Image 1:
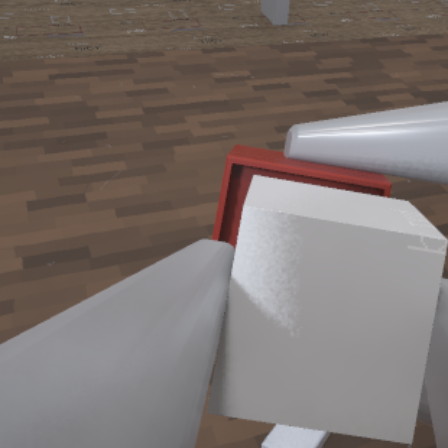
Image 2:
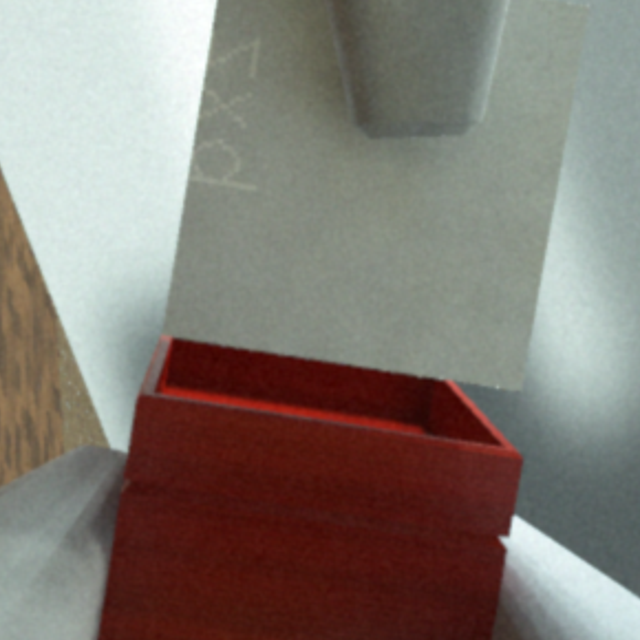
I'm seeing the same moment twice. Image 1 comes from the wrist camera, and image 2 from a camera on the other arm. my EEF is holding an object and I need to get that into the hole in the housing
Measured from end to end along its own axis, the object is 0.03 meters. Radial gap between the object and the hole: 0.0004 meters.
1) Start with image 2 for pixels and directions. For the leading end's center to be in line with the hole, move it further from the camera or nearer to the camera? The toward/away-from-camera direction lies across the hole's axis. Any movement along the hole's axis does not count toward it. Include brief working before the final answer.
Image 2: leading end at [327, 331], hole at [316, 380]
Image 1: leading end at [317, 265], hole at [295, 252]
Let g be the gap along the axis, d the offset away from image 2's camera, and s the offset to the right in image 2
s ≈ 0.2 mm
In image 2 it looks 4.6 mm out along the axis: 0.98 g + 0.2 d = 4.6
In image 1 it looks 3.9 mm across the axis (right is positive): -0.94 d + 0.33 s = 3.9
Solving: g = 5.5 mm, d = -4.1 mm
=> further
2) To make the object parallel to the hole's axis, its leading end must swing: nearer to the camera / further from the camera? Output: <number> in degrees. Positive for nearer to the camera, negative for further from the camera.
0
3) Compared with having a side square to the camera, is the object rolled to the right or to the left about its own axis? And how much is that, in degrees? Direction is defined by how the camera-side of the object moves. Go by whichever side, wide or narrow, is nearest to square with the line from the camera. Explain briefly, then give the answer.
Across its leading end, its midline runs from [172, 306] to [479, 355]
Square to the camera, that would run from [174, 304] to [482, 358]
So it's rolled about 7° to the right
=> right, 7 degrees
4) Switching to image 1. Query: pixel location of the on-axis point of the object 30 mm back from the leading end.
[328, 324]
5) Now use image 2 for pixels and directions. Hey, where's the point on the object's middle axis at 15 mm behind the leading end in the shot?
[354, 169]
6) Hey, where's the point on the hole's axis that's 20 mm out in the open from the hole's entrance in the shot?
[351, 174]
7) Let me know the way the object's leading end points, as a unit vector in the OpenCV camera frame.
[-0.16, 0.99, 0.04]
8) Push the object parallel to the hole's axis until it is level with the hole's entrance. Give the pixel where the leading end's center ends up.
[317, 390]
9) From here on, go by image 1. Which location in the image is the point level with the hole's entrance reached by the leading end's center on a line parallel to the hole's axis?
[316, 257]
